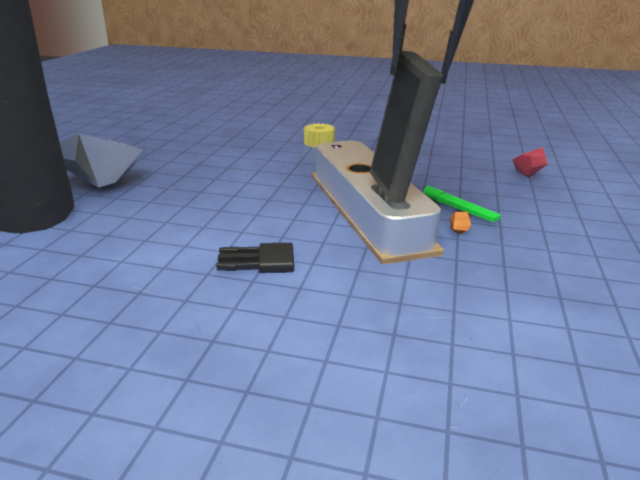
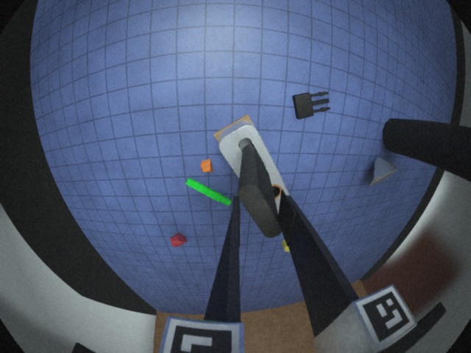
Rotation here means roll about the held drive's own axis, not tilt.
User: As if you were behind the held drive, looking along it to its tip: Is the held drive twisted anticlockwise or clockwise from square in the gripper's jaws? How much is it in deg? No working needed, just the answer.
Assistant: Anticlockwise, 31°
